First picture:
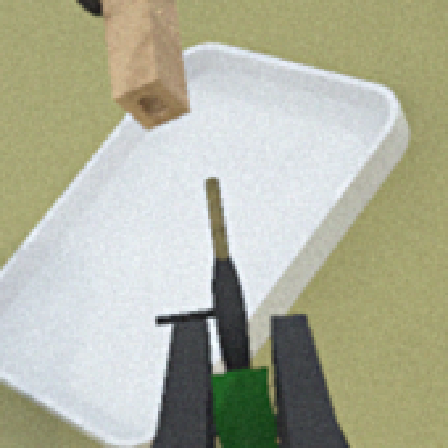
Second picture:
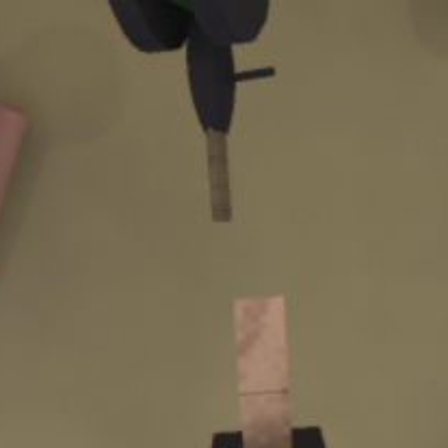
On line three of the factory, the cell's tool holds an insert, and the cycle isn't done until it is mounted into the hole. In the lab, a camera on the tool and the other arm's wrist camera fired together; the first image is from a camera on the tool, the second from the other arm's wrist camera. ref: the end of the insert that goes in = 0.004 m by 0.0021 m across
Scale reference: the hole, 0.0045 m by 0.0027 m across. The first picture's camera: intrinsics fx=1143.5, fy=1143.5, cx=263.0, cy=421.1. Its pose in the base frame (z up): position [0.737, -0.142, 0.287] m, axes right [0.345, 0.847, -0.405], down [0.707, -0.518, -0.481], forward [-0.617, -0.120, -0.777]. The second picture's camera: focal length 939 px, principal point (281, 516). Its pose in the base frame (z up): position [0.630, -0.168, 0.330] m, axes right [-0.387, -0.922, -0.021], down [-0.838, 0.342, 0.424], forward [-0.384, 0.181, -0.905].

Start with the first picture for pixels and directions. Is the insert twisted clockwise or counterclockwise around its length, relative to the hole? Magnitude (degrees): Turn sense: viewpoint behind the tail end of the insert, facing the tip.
Hard to tell from this view: probably between 54° clockwise and 20° clockwise. I'd look again from closer, or from another side.

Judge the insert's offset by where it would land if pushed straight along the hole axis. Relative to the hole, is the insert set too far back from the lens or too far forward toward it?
Too far back from the lens, 3.0 mm.

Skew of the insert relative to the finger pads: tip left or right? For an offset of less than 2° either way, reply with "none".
Left

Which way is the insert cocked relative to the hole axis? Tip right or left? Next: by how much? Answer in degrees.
0°

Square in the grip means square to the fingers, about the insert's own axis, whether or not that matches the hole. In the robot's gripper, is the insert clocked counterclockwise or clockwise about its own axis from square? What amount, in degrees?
Hard to tell from this view: somewhere between 18° clockwise and 16° counterclockwise. A closer look or another angle would help.
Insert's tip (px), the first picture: (212, 184)
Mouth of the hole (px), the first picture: (152, 106)
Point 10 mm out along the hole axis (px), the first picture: (160, 167)
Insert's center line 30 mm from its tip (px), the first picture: (240, 386)
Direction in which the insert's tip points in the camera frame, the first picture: [-0.14, -0.92, 0.37]
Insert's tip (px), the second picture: (222, 220)
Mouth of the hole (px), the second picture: (258, 298)
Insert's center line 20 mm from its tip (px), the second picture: (211, 76)
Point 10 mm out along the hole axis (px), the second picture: (254, 227)
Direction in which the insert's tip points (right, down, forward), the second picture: [0.06, 0.97, 0.22]
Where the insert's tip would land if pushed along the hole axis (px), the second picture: (227, 300)
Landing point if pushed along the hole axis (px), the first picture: (201, 113)
